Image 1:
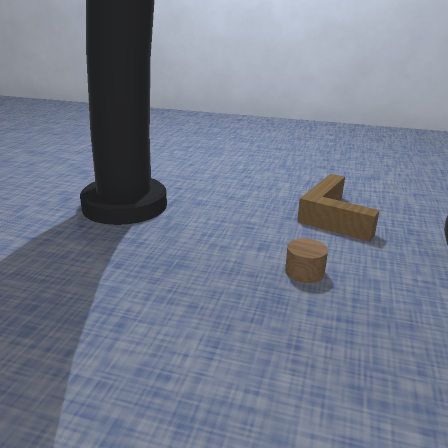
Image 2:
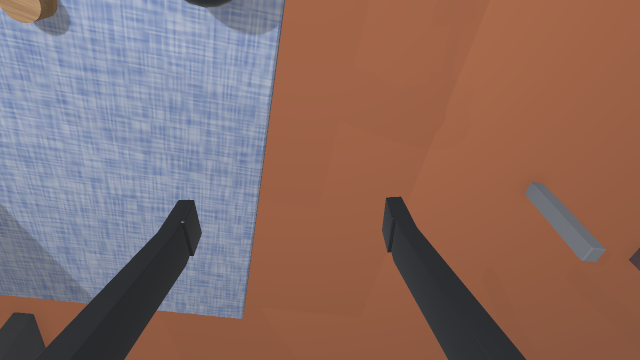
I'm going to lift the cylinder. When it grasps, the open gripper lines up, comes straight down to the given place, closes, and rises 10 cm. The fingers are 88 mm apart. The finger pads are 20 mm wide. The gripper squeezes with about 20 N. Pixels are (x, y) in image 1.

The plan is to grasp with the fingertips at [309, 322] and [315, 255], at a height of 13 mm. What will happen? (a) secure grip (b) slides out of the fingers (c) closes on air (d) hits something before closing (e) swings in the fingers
d
